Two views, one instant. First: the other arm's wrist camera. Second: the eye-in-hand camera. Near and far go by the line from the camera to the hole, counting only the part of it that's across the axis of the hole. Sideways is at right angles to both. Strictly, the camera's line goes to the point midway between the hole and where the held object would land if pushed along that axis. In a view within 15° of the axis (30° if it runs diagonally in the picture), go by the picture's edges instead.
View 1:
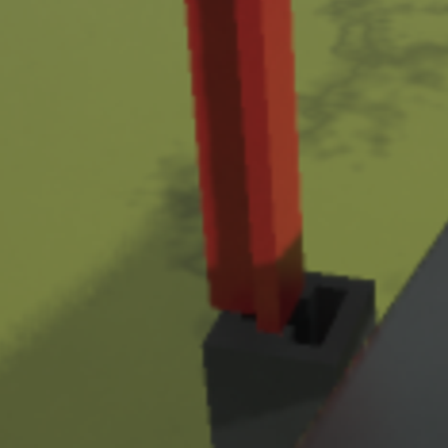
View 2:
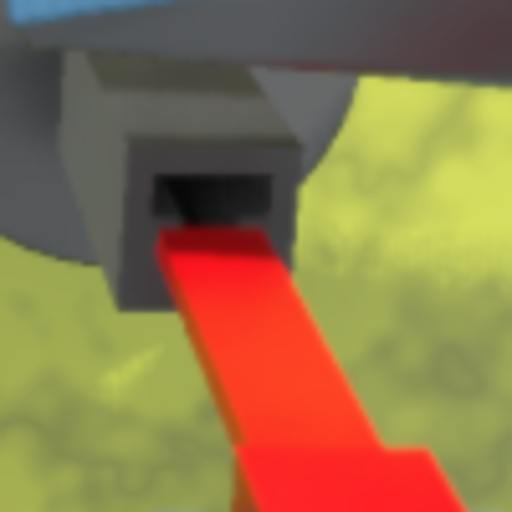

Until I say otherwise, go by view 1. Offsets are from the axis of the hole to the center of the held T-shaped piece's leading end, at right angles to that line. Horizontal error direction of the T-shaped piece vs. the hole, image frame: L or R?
L

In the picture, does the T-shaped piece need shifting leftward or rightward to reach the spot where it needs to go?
It needs shifting rightward.

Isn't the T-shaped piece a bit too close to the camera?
No

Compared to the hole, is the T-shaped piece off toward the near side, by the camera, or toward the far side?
Toward the far side, 1.3 mm.
